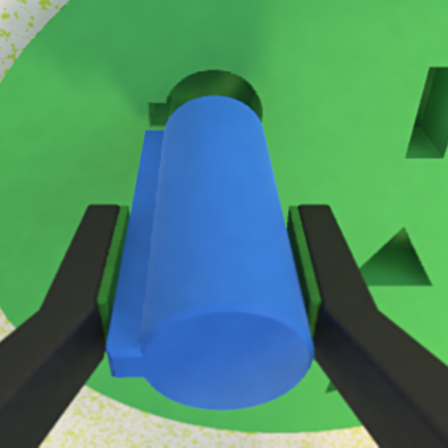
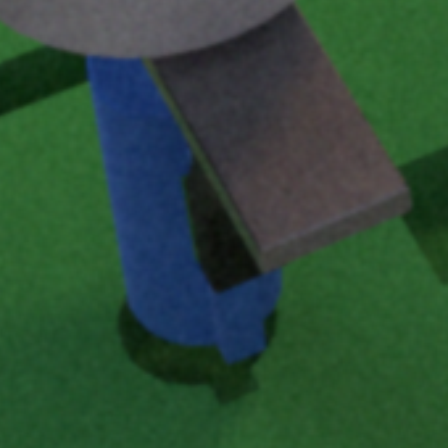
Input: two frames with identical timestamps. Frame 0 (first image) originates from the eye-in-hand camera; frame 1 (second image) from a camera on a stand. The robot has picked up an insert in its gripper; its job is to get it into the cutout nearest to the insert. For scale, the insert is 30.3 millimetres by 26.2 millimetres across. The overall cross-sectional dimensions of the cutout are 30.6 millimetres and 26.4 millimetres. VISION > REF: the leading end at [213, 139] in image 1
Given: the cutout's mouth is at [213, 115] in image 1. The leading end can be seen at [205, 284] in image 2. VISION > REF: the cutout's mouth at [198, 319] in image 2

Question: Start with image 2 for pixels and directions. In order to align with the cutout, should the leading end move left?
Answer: Yes
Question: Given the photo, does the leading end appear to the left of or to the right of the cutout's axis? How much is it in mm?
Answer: 2.0 mm right
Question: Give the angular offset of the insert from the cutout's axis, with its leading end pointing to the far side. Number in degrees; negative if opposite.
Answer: -1
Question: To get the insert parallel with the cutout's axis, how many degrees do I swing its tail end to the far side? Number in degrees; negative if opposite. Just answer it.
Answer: -1
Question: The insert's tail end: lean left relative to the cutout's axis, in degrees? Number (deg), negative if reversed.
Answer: 0
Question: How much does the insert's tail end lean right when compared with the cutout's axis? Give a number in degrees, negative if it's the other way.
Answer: 0
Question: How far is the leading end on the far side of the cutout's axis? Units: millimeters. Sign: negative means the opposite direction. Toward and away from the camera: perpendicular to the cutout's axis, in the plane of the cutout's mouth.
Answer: 0.7
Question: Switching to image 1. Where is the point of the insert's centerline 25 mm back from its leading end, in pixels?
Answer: [217, 202]
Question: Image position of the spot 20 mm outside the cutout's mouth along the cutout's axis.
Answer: [213, 157]
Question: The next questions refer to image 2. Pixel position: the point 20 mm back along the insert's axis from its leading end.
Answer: [194, 213]
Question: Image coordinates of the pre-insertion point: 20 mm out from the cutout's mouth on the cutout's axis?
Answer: [188, 251]
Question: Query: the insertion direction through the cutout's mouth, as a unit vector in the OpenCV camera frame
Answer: [-0.03, 0.60, 0.80]
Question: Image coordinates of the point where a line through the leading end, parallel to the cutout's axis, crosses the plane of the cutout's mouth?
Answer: [209, 314]
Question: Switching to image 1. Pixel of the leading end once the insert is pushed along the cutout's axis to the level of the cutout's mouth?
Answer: [213, 121]
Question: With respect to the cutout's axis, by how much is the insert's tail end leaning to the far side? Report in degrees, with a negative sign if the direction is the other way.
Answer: 0
